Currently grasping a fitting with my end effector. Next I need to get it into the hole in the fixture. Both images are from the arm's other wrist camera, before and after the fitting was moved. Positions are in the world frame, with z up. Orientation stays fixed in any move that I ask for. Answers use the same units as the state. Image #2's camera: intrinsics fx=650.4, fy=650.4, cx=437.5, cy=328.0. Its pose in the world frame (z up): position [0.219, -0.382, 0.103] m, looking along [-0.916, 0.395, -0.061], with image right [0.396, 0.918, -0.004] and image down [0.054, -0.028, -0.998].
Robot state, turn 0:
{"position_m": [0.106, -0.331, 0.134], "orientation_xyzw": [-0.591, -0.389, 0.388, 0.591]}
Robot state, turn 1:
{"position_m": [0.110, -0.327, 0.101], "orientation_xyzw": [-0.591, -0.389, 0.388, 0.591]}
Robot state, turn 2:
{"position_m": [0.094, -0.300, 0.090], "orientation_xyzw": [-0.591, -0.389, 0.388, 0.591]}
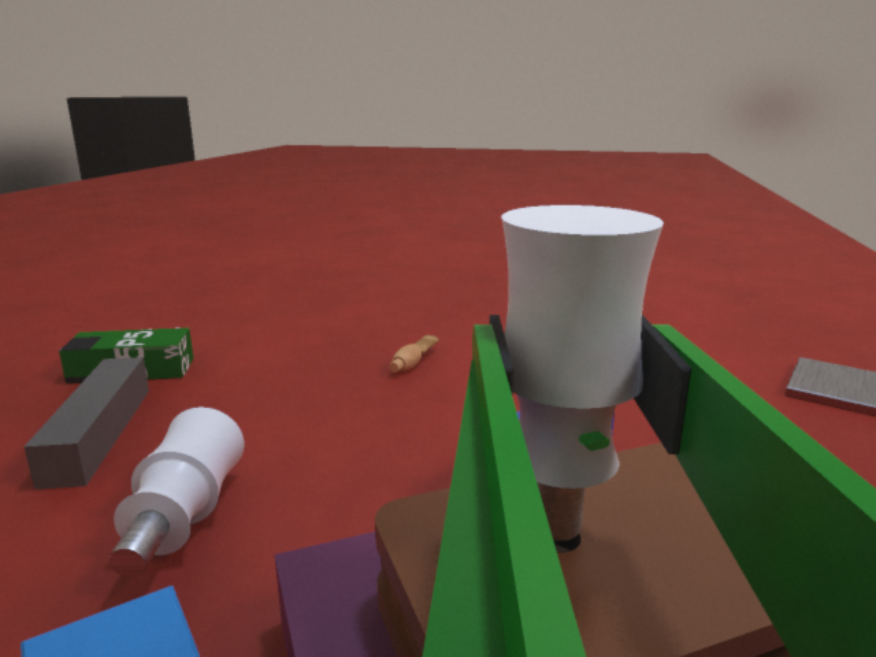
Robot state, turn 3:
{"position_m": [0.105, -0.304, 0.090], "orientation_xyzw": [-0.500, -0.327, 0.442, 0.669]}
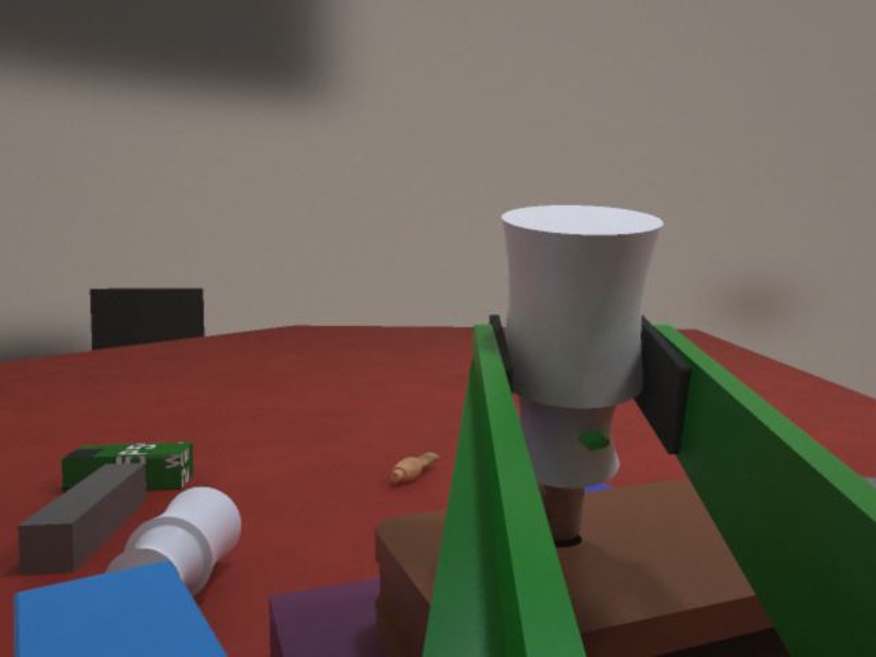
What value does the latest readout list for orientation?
[-0.500, -0.327, 0.442, 0.669]
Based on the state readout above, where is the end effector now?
[0.105, -0.304, 0.090]
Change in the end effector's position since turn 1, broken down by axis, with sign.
[-0.005, 0.023, -0.011]
